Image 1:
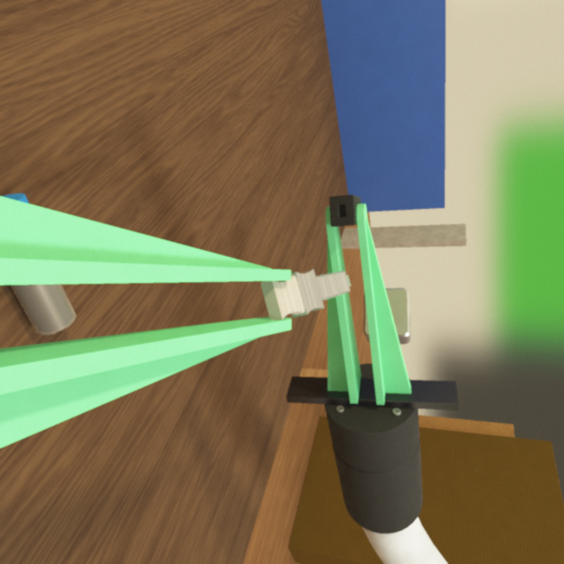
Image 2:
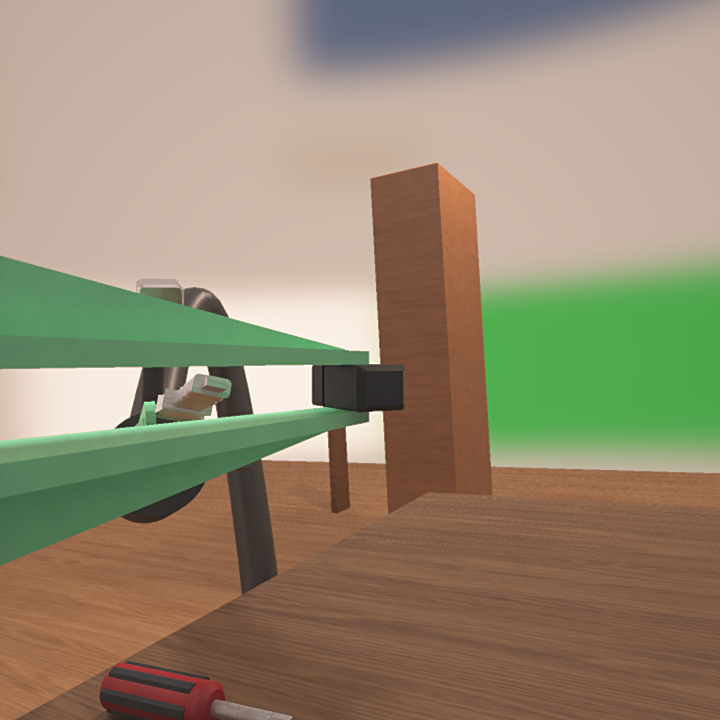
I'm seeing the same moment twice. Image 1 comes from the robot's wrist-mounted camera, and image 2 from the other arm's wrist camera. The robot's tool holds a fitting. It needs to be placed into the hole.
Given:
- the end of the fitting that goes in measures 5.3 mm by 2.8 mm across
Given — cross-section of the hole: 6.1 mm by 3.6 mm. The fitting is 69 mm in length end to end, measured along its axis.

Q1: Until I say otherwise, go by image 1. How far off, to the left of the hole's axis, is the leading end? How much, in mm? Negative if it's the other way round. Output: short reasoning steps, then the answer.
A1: Leading end at [346, 281], hole at [342, 210]
Gap along the axis ≈ 4.0 mm
Pushed straight in, it lands at [348, 280]
Its miss has a component of 7.5 px to the right
Scale that way ≈ 2.16 px/mm
Offset = 7.5 / 2.16 = 3.5 mm
So: -3.5
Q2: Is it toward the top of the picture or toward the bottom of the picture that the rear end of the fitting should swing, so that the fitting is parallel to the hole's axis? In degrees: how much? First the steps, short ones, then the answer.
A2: Leading end at [346, 281]
50 mm back along its center line: [298, 294]
If it were straight, that would be at [325, 300]
The difference has a component of 4.1 px toward the top of the picture
At about 2.77 px/mm, that's 4.1 / 2.77 = 1.5 mm
Its rear end leans asin(1.5 / 50) = 2° that way, so its leading end points toward the bottom of the picture
So: 2 deg down
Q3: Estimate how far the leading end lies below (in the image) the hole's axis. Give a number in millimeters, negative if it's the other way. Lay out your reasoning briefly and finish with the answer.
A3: Leading end at [346, 281], hole at [342, 210]
Gap along the axis ≈ 4.0 mm
Pushed straight in, it lands at [348, 280]
Its miss has a component of 69.1 px toward the bottom of the picture
Scale that way ≈ 2.17 px/mm
Offset = 69.1 / 2.17 = 31.8 mm
So: 31.8
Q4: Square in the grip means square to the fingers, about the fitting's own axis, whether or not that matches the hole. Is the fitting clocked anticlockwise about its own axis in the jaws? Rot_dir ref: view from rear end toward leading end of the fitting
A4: yes
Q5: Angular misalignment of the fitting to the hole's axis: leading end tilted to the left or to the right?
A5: right
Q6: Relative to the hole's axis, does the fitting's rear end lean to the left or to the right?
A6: left
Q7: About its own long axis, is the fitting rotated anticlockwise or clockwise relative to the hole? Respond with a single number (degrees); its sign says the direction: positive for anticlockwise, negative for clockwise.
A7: 14
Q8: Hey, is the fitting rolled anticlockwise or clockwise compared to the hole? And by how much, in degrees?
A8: 14 deg anticlockwise
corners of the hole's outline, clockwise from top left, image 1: [337, 204], [345, 203], [346, 217], [338, 217]
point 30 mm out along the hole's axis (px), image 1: [329, 209]
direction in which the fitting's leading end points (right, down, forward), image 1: [0.48, -0.09, 0.87]
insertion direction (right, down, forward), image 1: [0.29, -0.13, 0.95]
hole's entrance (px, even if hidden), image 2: [333, 384]
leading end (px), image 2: [217, 382]
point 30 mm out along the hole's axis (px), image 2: [290, 380]
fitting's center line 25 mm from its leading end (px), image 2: [197, 396]
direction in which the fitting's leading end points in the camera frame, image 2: [0.46, -0.20, -0.87]
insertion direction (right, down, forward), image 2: [0.50, 0.00, -0.86]
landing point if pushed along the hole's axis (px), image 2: [221, 382]
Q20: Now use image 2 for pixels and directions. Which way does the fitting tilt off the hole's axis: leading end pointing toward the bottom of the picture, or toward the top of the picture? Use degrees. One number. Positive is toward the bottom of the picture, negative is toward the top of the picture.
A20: -11
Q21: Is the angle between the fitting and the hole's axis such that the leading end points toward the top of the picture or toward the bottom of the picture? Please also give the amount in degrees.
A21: 11 deg up
